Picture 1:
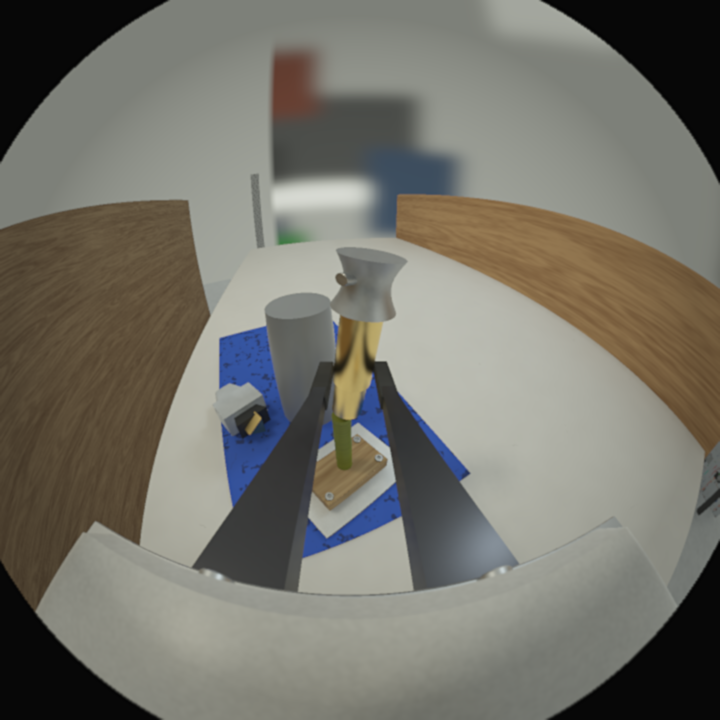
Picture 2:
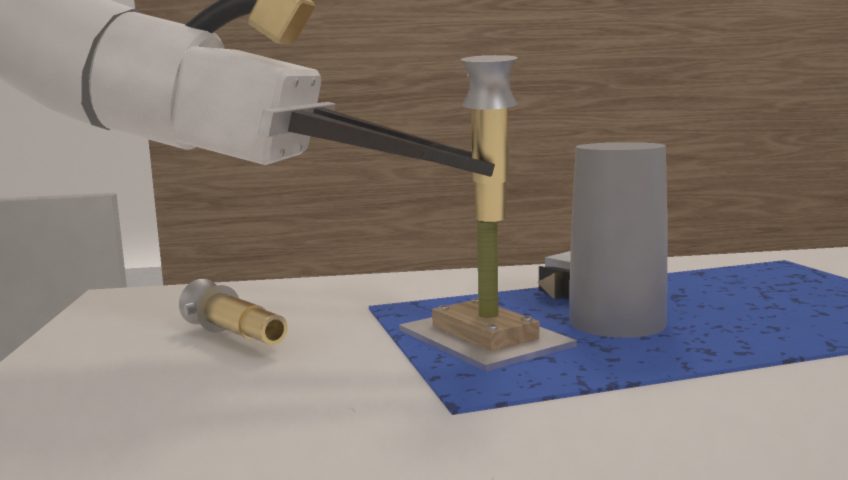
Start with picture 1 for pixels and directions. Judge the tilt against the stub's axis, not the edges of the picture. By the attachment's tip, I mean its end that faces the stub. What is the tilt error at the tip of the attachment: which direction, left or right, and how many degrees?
Left, 8°

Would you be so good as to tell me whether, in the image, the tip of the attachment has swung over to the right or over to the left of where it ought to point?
It has swung 8° over to the left.

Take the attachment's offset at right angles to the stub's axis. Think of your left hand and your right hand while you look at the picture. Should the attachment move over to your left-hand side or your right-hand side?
It should move over to the left-hand side.

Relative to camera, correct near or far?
Near

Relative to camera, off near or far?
Far

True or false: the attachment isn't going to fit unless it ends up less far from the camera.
True
